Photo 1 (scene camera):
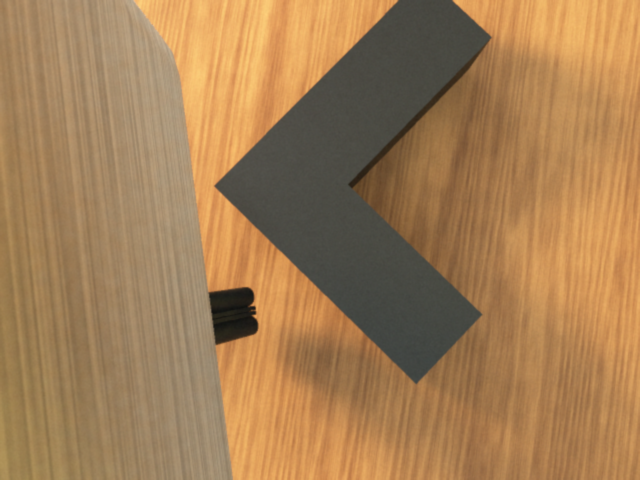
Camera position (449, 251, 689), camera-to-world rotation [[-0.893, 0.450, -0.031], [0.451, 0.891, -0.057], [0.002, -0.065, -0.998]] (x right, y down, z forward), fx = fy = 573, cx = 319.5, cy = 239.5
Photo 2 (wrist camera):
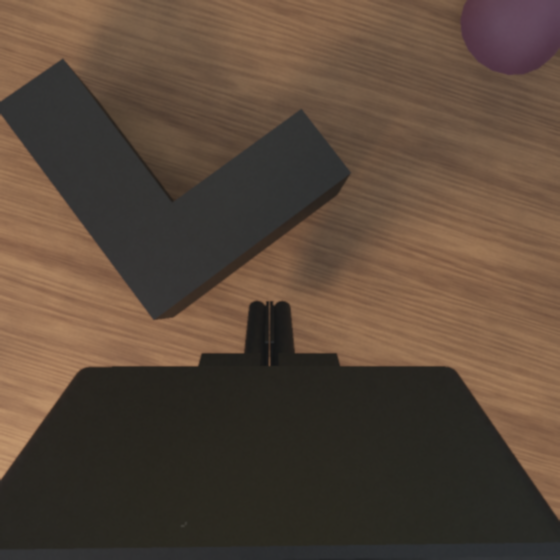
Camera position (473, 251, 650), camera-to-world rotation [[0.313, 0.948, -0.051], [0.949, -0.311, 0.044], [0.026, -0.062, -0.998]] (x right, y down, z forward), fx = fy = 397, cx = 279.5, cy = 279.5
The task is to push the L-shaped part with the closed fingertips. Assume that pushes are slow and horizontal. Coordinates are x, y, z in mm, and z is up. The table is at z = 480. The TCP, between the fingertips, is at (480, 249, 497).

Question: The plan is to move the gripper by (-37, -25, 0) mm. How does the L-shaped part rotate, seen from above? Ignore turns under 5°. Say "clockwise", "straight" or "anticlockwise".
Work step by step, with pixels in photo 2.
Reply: The push goes from (269, 323) to (177, 251).
In photo 2, it goes mostly left.
The center of mass is at (175, 198).
The push's line passes below the center of mass.
Pushing left, below the center of mass, turns it clockwise.
Answer: clockwise

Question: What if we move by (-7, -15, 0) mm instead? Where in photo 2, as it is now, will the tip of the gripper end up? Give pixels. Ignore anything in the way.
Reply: (227, 318)

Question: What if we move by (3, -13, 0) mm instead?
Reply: (238, 341)
